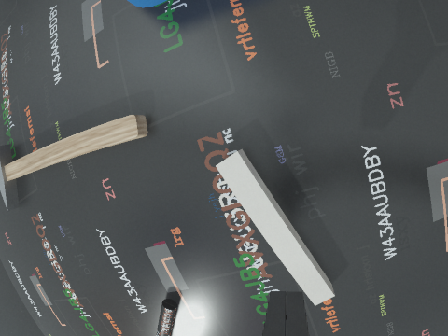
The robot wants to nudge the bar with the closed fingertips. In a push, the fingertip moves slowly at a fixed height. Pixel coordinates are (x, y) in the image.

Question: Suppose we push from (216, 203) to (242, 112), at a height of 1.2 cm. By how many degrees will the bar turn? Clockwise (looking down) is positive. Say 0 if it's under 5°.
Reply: 16
